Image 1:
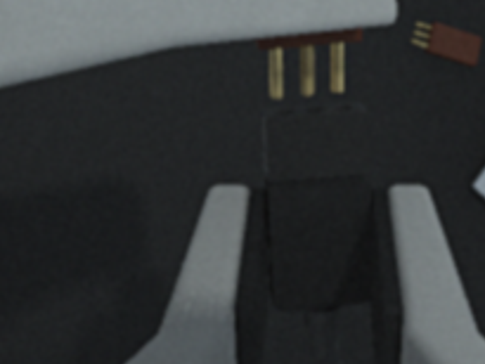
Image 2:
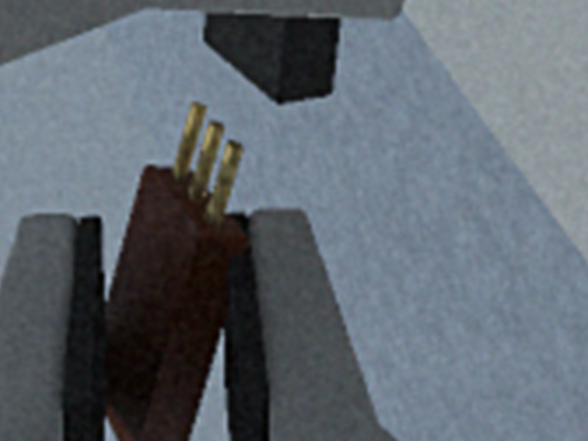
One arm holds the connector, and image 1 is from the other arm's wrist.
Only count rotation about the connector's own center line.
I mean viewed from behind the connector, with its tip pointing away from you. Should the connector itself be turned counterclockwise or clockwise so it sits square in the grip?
counterclockwise
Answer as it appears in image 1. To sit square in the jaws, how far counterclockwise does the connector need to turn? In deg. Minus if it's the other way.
22
